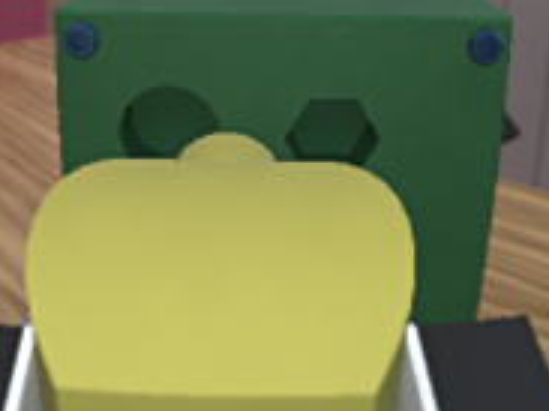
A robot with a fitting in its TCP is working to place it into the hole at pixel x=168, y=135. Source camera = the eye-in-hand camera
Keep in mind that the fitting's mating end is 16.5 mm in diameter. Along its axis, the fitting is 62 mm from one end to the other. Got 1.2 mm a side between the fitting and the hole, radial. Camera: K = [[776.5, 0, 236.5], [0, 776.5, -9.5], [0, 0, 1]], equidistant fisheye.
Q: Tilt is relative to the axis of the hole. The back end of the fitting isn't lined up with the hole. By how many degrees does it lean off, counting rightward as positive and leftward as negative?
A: +2.1°
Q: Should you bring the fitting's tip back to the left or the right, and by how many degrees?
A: The right, 2.1°
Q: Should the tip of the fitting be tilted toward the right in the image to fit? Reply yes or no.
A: yes
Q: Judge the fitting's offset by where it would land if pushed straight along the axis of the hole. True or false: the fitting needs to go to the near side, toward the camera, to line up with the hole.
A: False
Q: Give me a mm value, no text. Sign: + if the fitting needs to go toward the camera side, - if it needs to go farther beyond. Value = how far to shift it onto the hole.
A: -7.0
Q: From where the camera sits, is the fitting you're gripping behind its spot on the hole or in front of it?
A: In front
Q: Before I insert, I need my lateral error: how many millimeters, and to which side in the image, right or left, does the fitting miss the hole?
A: 11.1 mm, right
